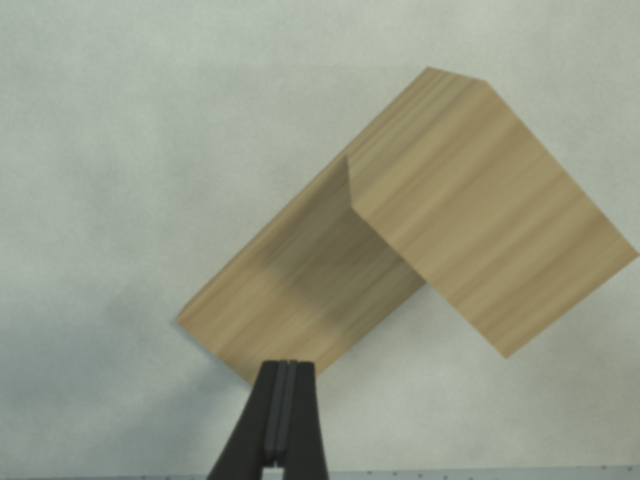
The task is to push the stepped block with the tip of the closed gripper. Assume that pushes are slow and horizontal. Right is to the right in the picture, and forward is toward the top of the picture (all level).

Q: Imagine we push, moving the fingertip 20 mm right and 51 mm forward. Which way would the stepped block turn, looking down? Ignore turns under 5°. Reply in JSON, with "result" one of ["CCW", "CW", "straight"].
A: {"result": "CW"}

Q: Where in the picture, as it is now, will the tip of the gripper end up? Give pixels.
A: (375, 167)

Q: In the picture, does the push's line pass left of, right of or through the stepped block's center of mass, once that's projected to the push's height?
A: Left of it

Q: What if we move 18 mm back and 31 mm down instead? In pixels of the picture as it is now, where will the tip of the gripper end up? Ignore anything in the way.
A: (297, 364)

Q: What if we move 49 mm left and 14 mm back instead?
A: (102, 410)

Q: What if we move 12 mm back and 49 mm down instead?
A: (301, 321)

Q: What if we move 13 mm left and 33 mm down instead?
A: (255, 309)
